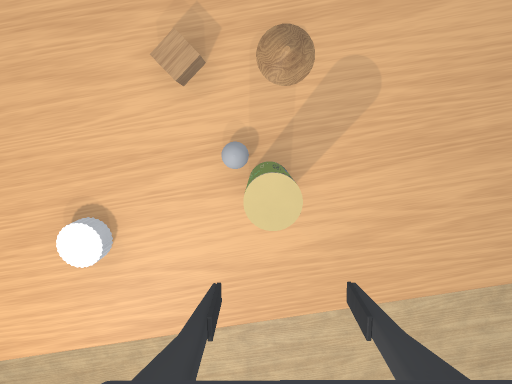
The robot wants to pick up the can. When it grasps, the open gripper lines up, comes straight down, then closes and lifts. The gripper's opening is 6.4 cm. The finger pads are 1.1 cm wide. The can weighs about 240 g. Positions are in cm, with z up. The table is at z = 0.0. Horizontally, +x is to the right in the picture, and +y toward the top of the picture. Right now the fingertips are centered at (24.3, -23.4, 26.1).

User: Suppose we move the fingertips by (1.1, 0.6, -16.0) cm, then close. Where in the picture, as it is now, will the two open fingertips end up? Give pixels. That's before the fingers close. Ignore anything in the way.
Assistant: (251, 211) and (315, 210)

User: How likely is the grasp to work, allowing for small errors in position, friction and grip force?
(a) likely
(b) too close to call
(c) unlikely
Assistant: c
